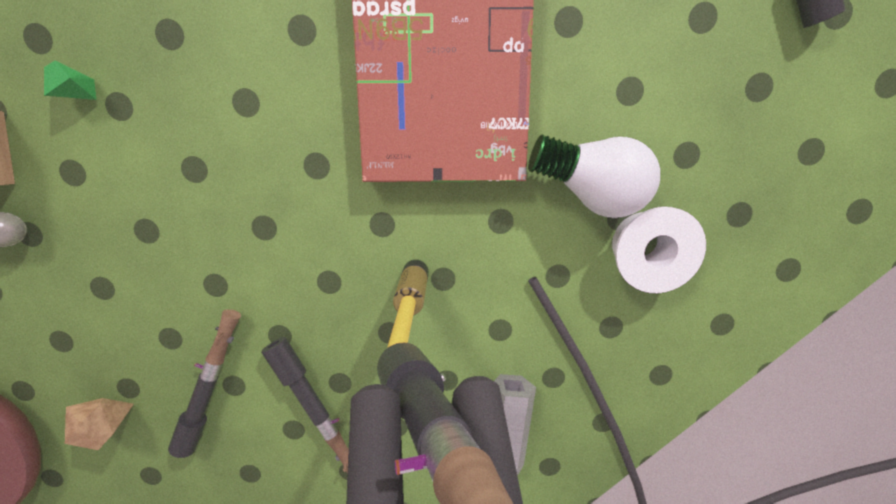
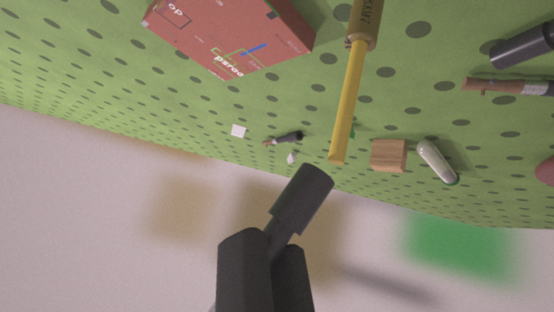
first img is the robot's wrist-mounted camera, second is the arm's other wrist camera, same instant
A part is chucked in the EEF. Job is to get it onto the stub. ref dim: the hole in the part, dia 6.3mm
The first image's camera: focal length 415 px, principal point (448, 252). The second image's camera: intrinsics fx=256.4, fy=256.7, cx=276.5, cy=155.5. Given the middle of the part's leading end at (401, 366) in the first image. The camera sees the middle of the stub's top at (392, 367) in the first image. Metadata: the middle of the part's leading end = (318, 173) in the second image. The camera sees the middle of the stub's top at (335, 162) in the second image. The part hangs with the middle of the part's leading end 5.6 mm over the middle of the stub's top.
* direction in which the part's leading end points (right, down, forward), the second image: [0.59, -0.78, 0.21]

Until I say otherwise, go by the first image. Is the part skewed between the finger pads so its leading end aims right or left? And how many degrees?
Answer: 7.7° left
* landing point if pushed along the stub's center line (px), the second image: (321, 158)
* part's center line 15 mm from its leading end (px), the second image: (294, 208)

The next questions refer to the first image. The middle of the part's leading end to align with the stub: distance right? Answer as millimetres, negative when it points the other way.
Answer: -3

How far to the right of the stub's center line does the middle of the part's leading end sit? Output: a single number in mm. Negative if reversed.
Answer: 3
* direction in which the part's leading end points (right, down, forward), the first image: [-0.25, 0.02, 0.97]
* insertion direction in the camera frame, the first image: [0.00, -0.26, 0.97]
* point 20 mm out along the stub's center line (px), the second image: (324, 217)

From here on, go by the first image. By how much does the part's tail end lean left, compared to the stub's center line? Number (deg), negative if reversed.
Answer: -10.5

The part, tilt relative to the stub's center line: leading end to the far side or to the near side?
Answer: far side

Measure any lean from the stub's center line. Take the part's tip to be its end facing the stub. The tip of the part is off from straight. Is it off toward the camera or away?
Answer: away

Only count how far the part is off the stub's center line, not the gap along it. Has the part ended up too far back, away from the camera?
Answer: No

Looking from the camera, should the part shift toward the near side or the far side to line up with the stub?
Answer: Far side
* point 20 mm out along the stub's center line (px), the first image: (381, 410)
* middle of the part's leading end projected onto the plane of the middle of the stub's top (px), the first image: (403, 356)

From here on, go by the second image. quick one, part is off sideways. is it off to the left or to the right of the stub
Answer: to the left
